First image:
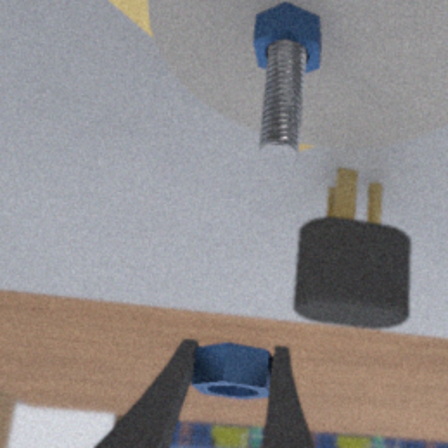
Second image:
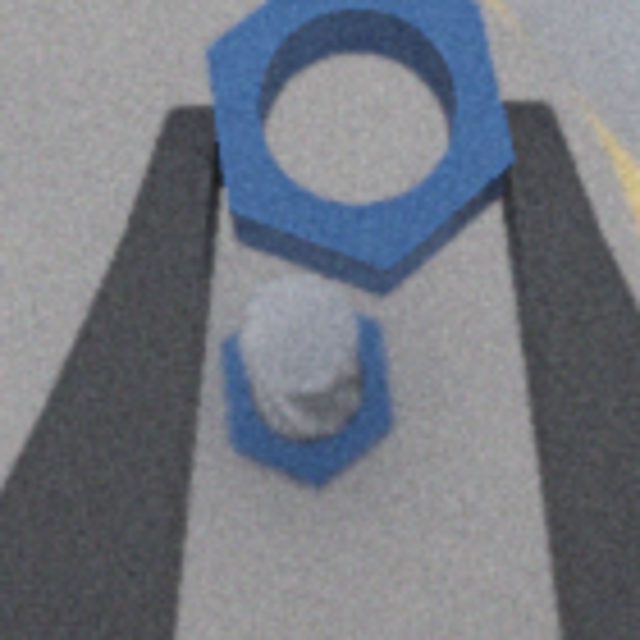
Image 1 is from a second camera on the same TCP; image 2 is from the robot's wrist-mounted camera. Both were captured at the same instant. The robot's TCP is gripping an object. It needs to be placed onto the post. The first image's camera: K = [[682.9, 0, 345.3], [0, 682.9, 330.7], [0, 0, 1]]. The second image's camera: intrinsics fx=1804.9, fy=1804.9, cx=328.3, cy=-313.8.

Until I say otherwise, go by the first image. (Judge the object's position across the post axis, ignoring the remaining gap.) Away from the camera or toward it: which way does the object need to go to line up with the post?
toward
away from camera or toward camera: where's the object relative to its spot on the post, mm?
away from camera, 2 mm
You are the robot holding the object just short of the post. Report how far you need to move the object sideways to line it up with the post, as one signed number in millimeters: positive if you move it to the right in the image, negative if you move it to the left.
+4 mm
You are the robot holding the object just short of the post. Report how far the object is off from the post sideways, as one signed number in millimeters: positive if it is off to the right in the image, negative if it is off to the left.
-4 mm
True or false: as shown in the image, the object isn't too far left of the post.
False
